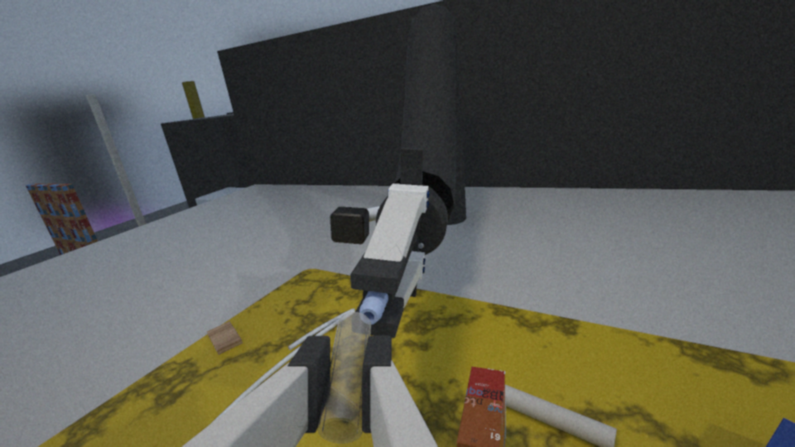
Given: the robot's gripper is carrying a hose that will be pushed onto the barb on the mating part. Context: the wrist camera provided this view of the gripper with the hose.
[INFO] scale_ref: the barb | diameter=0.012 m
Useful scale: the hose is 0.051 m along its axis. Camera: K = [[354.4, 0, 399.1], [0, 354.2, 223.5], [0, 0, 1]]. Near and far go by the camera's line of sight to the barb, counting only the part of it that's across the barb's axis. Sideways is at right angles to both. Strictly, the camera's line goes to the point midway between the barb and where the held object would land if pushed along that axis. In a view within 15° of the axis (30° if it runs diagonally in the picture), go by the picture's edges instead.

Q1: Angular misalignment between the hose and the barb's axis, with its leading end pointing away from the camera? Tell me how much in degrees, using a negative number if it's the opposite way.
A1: -4
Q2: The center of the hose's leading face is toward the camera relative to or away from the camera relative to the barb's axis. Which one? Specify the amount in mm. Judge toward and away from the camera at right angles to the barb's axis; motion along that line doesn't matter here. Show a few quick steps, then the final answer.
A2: Leading end at [354, 323], barb at [368, 316]
Gap along the axis ≈ 12.1 mm
Pushed straight on, it lands at [361, 309]
Its miss has a component of 3.4 px toward the camera
Scale that way ≈ 1.62 px/mm
Offset = 3.4 / 1.62 = 2.1 mm
Final answer: toward, 2.1 mm
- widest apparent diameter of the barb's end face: 18 px
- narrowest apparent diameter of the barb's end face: 15 px
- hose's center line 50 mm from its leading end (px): [340, 428]
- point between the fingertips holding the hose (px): [349, 364]
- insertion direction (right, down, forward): [0.18, -0.34, 0.92]
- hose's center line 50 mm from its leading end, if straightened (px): [311, 410]
